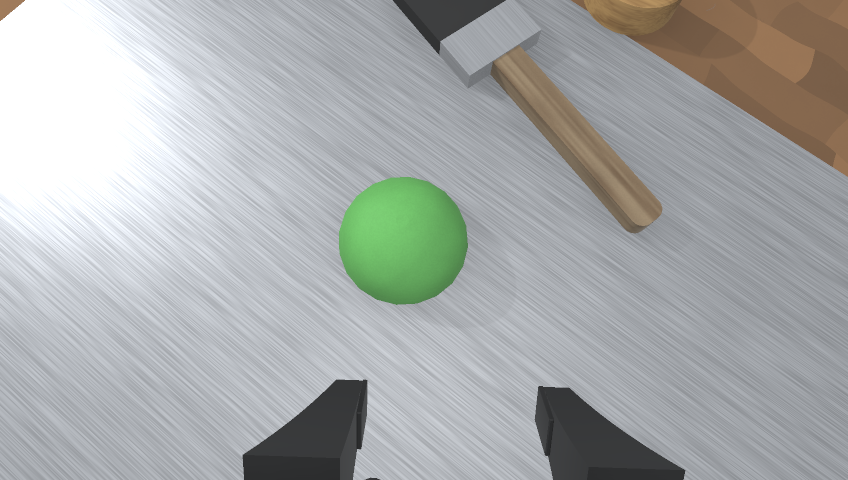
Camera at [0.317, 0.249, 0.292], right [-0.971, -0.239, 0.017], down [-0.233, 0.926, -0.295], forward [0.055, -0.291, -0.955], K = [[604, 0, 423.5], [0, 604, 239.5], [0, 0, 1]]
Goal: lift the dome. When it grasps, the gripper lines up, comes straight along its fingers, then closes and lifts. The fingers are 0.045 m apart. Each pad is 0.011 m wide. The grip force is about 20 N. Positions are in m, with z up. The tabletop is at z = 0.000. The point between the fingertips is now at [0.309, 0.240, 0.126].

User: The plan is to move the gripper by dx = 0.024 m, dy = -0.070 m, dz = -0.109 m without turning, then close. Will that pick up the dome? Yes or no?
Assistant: No

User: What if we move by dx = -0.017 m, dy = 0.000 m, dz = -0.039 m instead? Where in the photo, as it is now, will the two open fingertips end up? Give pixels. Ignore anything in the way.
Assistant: [427, 415] and [564, 420]

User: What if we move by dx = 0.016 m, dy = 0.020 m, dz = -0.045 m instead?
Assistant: [314, 452] and [451, 456]

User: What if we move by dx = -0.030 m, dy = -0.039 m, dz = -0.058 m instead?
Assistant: [485, 318] and [605, 323]

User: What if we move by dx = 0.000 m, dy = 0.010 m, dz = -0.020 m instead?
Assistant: [362, 435] and [516, 441]

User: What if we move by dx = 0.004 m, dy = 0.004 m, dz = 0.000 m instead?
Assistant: [349, 407] and [519, 413]

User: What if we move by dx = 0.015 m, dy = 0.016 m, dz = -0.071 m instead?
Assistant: [330, 437] and [451, 442]

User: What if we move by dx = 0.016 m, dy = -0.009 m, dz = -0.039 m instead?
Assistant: [335, 364] and [470, 369]

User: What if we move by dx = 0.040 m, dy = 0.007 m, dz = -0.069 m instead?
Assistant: [272, 397] and [392, 401]
